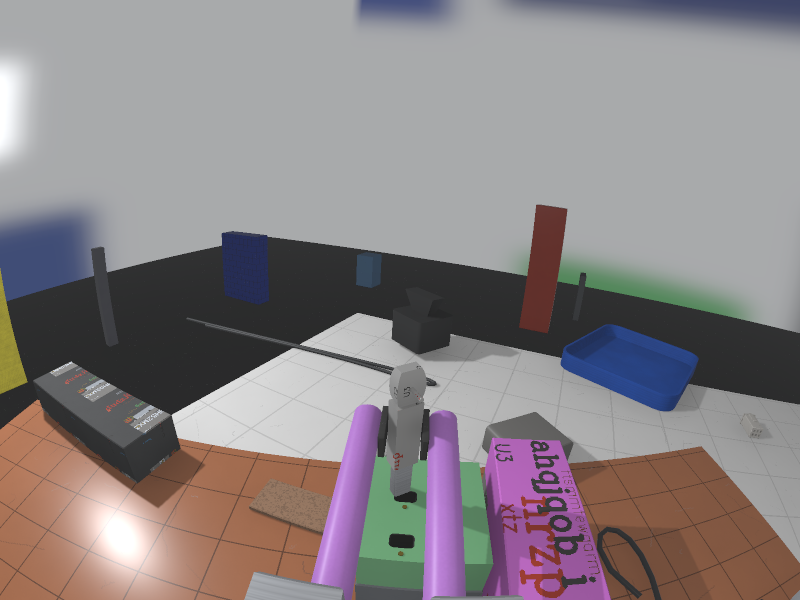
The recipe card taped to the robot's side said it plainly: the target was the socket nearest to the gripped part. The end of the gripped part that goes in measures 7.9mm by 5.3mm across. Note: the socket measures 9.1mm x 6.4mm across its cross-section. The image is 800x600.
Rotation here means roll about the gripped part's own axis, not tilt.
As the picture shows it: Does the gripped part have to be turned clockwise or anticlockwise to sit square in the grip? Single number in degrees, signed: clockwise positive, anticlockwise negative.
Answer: 32

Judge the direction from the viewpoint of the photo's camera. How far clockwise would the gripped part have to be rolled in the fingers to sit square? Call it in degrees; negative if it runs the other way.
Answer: 32

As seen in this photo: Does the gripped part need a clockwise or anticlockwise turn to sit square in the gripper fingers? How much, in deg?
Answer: Clockwise, 32°
